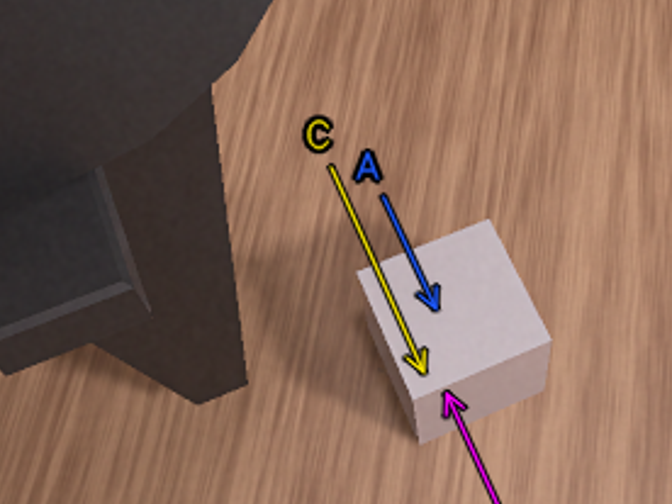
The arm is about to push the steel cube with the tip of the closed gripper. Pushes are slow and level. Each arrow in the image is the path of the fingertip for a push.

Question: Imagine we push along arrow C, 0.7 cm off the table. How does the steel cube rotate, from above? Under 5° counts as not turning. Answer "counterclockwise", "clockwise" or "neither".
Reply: counterclockwise
